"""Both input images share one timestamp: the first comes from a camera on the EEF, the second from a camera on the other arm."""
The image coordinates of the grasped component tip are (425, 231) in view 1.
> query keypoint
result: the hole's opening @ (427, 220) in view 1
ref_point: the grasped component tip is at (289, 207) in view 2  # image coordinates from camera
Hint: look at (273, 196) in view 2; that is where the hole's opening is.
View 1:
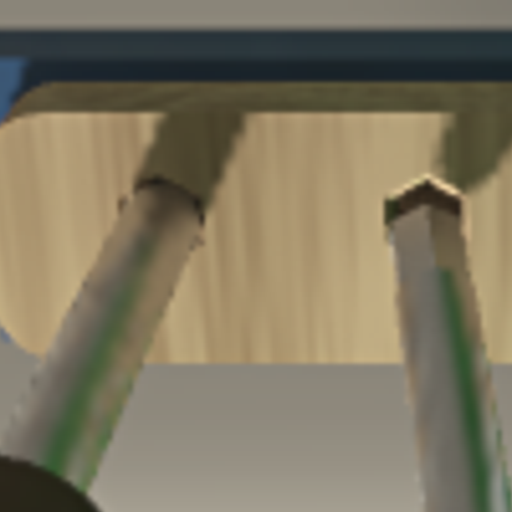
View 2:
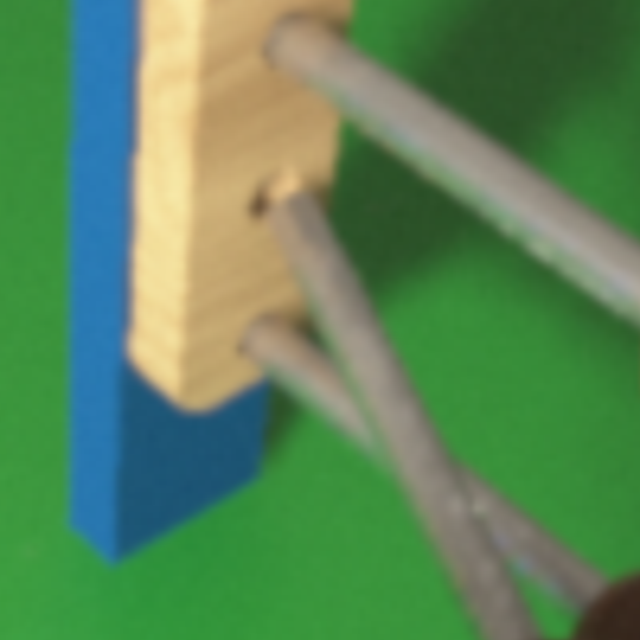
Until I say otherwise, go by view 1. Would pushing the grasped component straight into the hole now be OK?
No. Swing the grasped component's back end 12° left and 18° towards the camera, pivoting on its tip. Then guide it straight in.
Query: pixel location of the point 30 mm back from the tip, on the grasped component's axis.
(458, 446)
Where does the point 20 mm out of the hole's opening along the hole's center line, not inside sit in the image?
(414, 297)
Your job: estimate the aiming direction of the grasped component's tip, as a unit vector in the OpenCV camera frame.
[-0.14, -0.71, 0.69]
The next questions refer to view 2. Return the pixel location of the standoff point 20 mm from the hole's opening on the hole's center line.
(372, 270)
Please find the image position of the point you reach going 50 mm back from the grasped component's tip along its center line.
(433, 490)
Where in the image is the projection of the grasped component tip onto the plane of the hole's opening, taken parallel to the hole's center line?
(274, 195)
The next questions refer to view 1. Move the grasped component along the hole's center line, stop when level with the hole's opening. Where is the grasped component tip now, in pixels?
(427, 220)
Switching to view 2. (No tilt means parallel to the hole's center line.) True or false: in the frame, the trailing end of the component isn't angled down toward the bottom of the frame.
False
